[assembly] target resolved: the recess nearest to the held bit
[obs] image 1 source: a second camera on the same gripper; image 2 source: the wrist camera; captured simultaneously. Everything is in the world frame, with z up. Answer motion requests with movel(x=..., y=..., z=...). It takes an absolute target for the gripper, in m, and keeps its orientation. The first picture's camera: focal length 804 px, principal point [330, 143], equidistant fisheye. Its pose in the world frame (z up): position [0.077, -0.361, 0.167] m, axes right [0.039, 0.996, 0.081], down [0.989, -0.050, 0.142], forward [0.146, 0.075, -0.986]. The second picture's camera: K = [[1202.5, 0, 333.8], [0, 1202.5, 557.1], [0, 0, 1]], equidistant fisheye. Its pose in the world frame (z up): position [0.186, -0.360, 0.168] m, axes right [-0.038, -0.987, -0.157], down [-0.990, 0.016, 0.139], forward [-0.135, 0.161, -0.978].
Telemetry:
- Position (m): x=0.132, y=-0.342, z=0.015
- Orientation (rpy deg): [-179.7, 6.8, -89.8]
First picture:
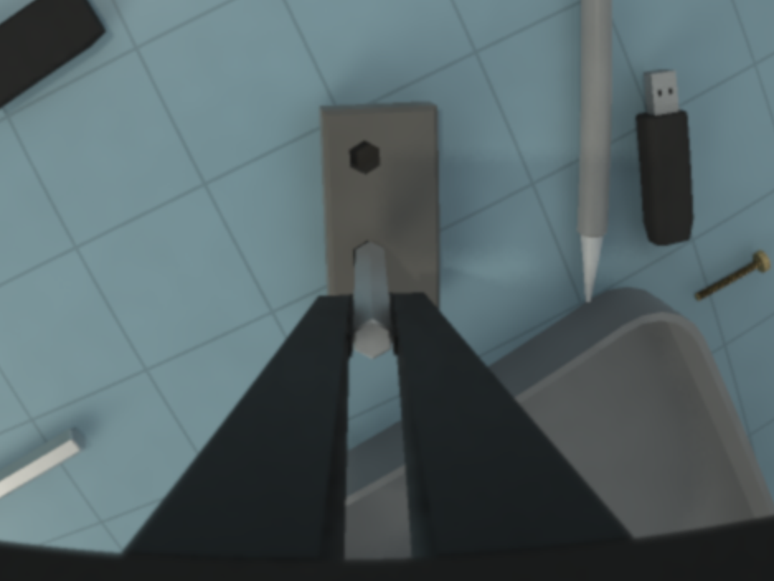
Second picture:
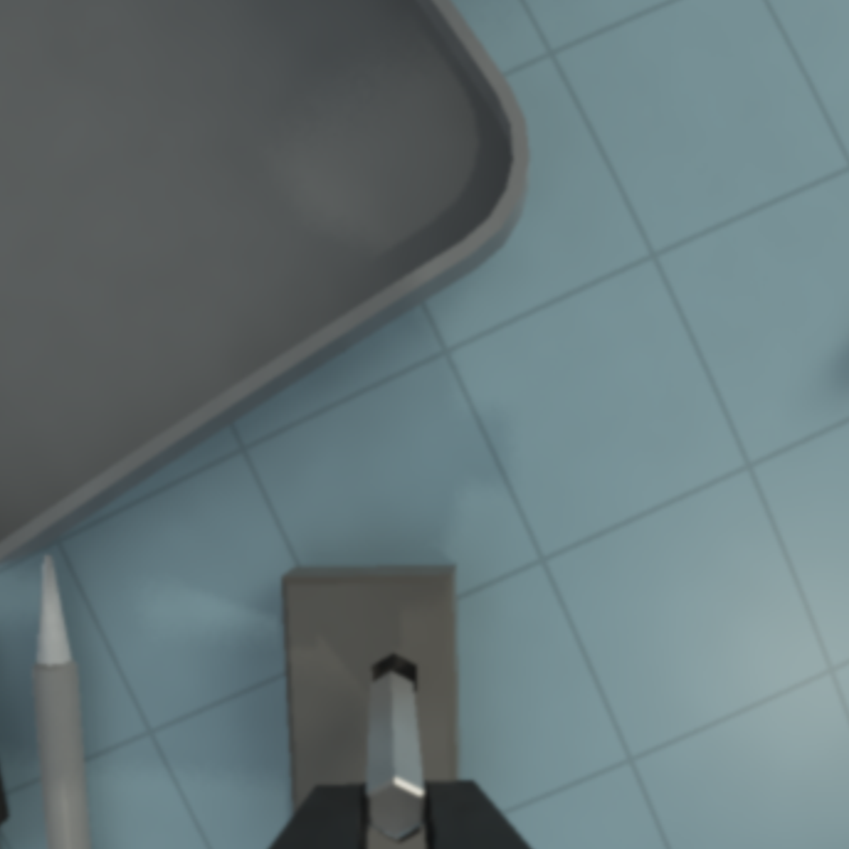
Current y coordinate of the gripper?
-0.342

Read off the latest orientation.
[-179.7, 6.8, -89.8]

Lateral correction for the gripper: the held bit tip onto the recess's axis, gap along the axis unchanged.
movel(x=0.134, y=-0.342, z=0.015)
